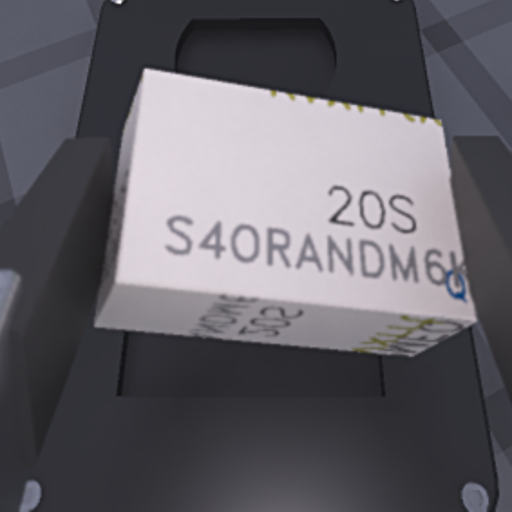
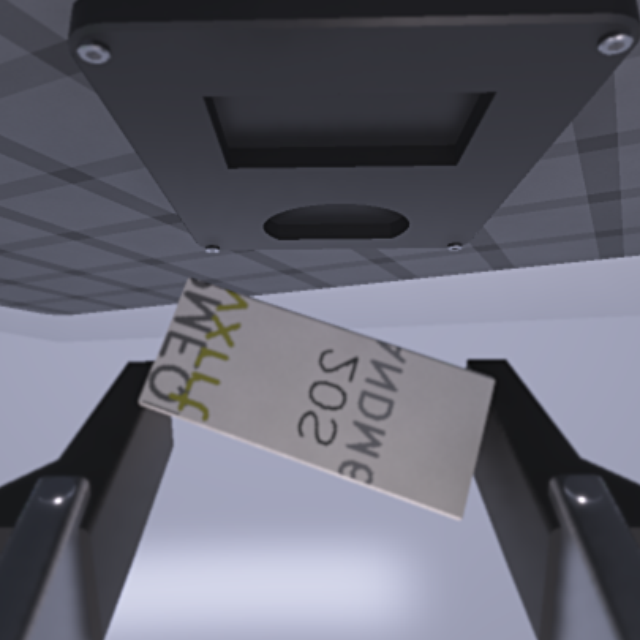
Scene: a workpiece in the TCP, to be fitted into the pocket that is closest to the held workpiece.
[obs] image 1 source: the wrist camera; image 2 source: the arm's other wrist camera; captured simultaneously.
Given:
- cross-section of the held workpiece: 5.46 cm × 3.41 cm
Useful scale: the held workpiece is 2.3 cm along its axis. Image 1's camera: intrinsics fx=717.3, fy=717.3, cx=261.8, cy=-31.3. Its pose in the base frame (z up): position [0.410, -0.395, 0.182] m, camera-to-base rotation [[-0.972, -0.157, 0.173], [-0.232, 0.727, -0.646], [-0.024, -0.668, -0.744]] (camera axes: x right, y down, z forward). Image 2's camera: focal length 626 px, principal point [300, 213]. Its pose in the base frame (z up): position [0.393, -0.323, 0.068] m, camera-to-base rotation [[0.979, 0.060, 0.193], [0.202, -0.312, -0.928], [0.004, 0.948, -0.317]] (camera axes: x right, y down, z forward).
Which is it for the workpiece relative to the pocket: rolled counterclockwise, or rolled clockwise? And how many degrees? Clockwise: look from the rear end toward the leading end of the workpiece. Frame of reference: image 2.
0 deg

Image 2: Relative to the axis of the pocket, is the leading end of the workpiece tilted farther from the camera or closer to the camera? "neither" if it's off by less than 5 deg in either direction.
neither

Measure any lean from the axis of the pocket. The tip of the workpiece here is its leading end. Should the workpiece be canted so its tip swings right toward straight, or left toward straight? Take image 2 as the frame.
Left

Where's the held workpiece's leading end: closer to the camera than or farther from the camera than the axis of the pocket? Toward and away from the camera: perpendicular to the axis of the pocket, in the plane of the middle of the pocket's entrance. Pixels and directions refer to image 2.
Closer
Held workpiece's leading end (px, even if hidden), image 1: [261, 239]
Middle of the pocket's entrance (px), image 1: [251, 305]
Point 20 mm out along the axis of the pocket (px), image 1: [248, 274]
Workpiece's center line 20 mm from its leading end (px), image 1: [298, 194]
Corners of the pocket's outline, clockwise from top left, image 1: [137, 227], [369, 226], [385, 397], [116, 396]
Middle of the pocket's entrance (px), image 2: [345, 135]
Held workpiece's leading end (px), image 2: [334, 339]
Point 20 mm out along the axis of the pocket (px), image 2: [347, 220]
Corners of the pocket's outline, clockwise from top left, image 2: [202, 96], [497, 91], [456, 165], [227, 168]
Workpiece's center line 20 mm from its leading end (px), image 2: [301, 441]
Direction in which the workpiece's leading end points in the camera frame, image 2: [0.32, -0.90, 0.30]
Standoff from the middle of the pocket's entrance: 45.1 mm
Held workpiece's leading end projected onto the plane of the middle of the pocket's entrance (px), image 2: [330, 130]
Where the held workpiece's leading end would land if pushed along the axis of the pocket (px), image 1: [266, 316]
